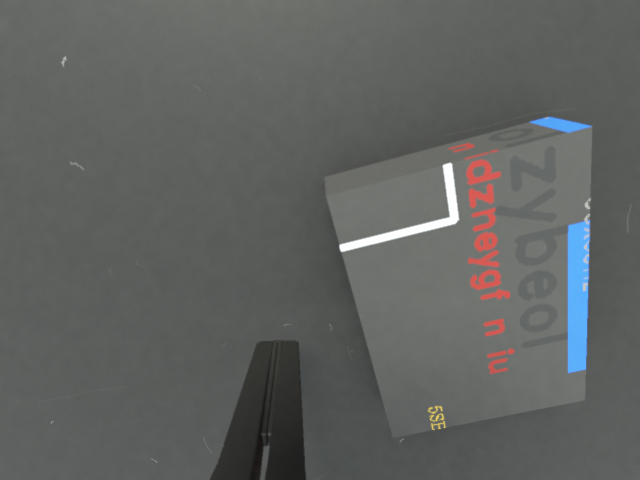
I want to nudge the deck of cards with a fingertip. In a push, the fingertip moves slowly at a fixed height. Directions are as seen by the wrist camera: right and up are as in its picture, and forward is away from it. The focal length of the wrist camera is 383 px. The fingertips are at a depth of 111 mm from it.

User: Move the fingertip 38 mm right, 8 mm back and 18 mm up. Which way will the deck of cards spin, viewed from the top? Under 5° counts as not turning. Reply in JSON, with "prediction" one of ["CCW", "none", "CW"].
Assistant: {"prediction": "CW"}
